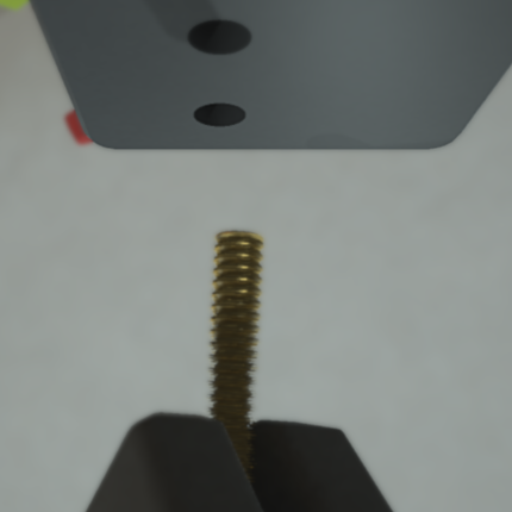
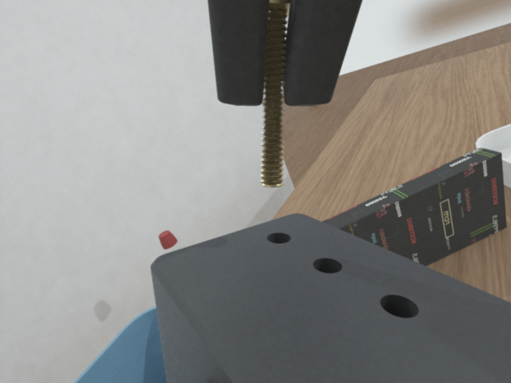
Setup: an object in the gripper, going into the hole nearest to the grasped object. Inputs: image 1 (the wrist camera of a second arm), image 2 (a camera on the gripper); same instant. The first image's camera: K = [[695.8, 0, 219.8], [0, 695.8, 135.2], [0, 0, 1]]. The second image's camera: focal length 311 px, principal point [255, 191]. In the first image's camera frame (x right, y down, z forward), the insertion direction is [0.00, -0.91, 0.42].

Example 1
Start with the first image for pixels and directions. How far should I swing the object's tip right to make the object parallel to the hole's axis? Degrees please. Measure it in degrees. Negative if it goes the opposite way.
-3.5

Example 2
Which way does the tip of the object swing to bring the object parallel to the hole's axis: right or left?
Left

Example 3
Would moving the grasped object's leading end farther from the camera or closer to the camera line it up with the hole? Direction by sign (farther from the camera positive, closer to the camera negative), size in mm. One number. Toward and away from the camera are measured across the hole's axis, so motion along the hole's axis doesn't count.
0

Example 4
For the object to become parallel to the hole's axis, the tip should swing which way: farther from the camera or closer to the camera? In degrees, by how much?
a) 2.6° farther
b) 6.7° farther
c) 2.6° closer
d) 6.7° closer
a

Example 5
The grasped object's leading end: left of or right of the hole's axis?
Right

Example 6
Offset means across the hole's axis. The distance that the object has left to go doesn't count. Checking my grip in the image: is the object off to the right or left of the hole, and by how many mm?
Right, 2 mm

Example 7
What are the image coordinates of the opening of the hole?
[219, 115]

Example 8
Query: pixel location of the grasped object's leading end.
[239, 236]

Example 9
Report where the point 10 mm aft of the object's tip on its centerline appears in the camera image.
[232, 373]

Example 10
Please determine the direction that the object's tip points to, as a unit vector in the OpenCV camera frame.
[0.06, -0.92, 0.38]

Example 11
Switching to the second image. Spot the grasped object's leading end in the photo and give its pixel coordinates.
[271, 185]

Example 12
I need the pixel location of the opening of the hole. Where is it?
[278, 237]

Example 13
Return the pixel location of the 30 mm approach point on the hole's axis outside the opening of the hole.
[279, 58]

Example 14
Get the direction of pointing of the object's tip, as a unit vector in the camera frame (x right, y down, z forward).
[0.00, 0.97, 0.24]

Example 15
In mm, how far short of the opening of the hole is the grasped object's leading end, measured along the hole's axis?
10 mm

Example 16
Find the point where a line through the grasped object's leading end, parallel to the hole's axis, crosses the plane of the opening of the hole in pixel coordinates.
[272, 240]

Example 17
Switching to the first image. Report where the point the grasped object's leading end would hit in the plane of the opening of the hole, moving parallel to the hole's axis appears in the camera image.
[238, 115]
